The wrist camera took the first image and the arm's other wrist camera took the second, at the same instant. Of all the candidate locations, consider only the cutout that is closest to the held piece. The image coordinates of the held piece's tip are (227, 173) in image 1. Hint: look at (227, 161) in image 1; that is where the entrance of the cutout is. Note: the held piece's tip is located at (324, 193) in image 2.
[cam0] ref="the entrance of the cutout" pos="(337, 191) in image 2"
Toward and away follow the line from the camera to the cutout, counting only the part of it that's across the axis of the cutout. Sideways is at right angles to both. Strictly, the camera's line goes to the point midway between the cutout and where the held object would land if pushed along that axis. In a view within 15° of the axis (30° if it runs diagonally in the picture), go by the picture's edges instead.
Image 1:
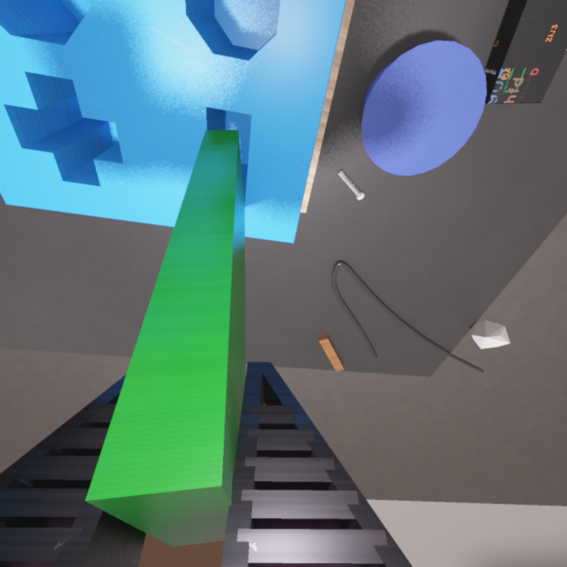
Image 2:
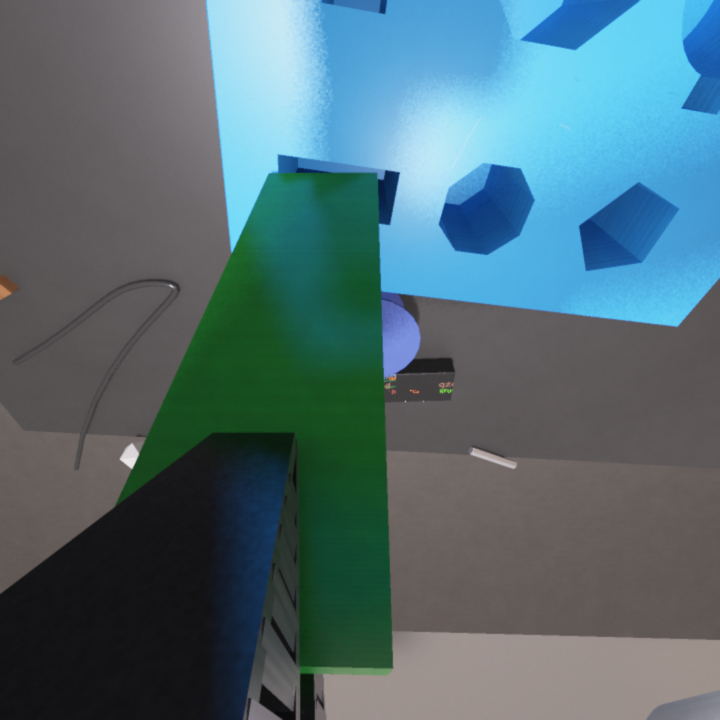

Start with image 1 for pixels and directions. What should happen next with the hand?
Tilt the held piece's back end 6 deg left, pivoting on its tip. Twist it 8 deg clockwise, as seen from its back end. Move the held piece 4.3 mm towards the camera. Then guide it straight in.
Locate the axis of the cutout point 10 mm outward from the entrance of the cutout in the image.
(224, 169)
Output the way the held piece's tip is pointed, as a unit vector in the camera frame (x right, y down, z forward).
[-0.10, -0.68, 0.73]
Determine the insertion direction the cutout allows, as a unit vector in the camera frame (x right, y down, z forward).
[0.00, -0.66, 0.75]
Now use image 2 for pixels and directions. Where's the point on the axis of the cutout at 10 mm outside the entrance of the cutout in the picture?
(335, 200)
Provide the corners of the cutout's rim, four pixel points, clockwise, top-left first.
(277, 154), (400, 172), (390, 225), (278, 210)
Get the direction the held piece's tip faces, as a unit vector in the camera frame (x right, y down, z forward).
[0.02, -0.74, 0.68]
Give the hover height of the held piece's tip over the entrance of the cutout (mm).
2.8
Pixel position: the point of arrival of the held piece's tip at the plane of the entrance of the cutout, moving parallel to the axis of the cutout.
(325, 190)
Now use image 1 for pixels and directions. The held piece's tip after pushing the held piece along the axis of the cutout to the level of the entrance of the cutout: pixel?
(227, 170)
